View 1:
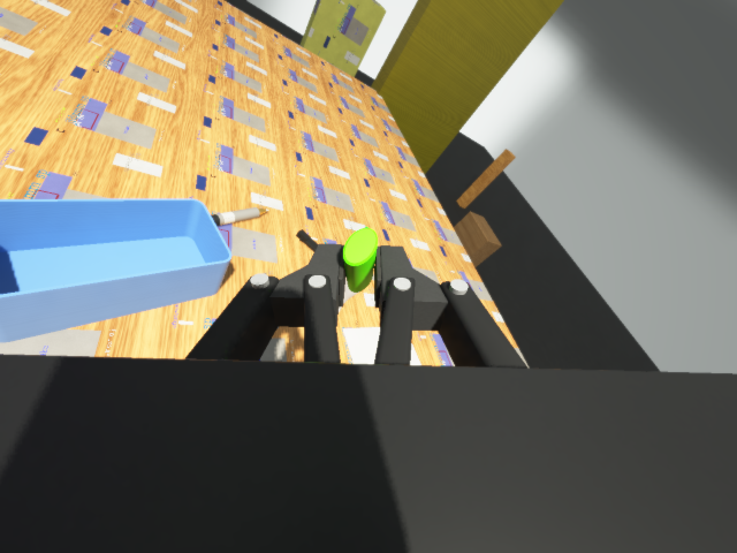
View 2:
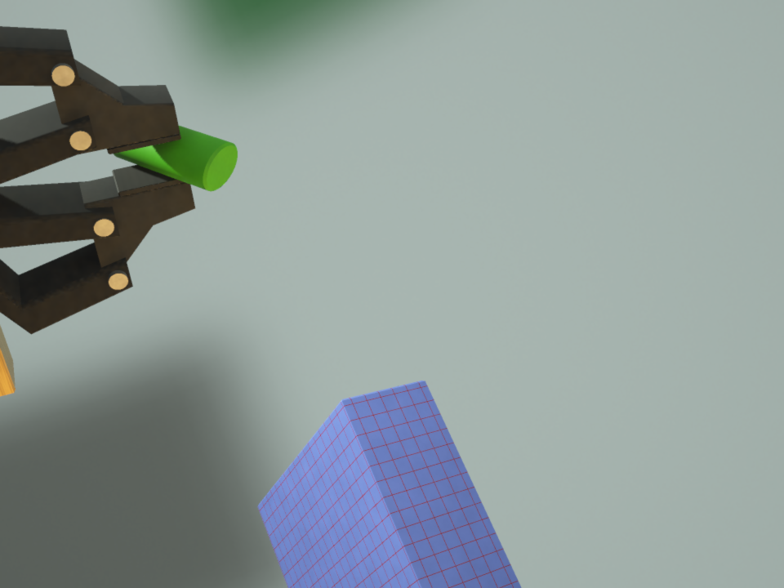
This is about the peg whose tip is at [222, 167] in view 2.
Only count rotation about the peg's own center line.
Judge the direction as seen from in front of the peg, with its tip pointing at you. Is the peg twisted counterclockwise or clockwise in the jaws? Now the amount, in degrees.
Counterclockwise, 31 deg
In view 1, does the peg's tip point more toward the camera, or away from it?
Away
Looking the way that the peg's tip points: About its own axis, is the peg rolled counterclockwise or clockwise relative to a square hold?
Clockwise
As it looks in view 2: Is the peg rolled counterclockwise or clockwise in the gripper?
Counterclockwise
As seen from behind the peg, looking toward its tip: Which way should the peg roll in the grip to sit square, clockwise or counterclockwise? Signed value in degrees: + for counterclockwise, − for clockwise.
31
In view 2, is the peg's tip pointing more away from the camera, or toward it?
Toward
